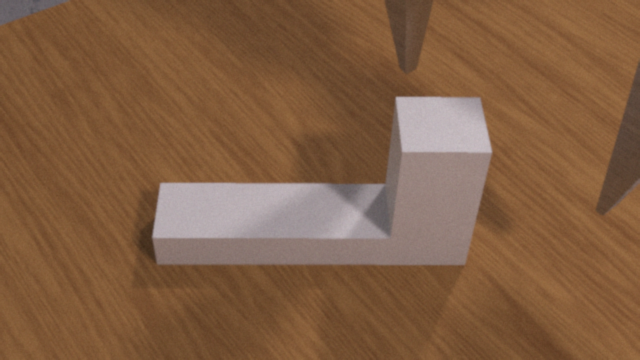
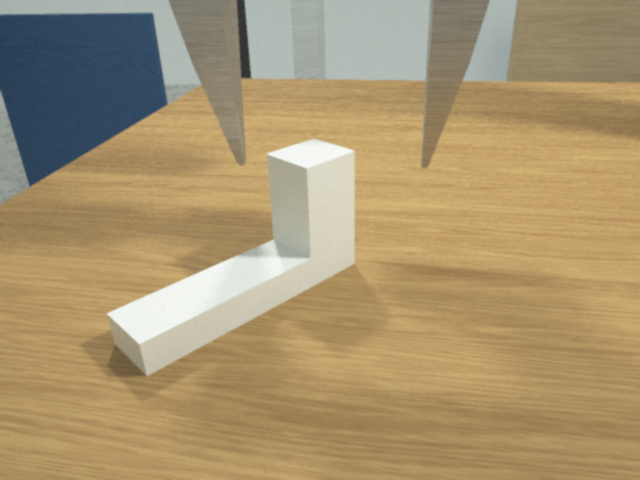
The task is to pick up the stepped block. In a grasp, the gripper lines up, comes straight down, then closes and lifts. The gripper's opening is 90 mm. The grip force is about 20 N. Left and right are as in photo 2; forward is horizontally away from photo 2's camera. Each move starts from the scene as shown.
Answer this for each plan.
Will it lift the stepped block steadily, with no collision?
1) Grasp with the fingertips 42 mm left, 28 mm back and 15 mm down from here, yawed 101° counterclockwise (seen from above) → No
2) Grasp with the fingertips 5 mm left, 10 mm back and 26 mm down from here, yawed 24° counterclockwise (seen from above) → Yes
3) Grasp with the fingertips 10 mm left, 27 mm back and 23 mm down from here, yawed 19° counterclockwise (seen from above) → Yes
